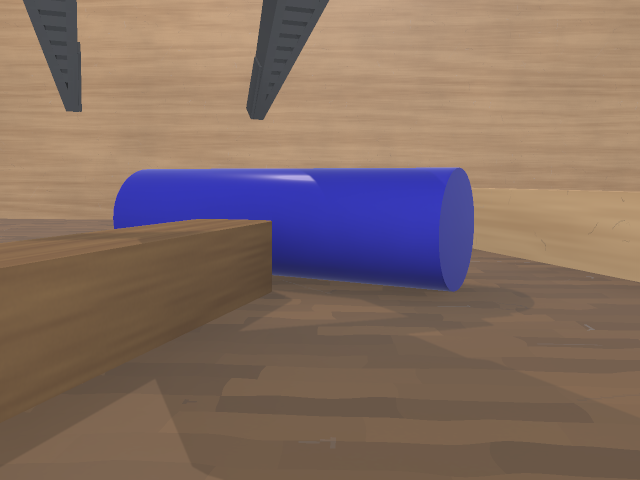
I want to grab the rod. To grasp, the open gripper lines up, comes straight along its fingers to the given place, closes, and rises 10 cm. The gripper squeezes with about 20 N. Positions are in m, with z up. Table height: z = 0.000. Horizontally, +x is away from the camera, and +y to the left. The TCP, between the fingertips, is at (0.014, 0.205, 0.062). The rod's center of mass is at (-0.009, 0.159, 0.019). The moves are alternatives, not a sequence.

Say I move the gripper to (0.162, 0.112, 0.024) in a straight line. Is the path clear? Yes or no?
No

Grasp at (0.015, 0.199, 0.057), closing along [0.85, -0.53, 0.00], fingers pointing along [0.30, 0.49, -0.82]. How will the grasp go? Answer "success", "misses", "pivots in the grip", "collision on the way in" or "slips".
misses

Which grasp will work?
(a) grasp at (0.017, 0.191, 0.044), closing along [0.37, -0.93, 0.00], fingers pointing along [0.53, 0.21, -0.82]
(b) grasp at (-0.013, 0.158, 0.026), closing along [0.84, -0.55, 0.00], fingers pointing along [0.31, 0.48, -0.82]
(b)

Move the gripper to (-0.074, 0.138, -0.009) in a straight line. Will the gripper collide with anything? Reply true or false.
true

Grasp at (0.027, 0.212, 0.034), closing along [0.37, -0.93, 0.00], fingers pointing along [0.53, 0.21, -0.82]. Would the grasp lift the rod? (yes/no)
no

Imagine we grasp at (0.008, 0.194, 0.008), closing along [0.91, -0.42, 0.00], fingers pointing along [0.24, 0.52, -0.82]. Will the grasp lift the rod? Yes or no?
Yes

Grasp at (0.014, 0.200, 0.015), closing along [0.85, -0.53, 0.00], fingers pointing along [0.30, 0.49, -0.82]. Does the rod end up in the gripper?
Yes.

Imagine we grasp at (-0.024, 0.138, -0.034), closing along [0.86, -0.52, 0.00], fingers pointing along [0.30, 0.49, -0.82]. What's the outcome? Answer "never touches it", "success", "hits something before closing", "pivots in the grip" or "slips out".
hits something before closing

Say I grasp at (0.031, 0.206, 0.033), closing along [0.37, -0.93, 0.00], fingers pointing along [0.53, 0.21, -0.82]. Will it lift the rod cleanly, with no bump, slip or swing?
No.

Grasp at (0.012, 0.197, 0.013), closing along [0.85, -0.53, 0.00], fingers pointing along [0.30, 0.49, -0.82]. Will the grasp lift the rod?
Yes
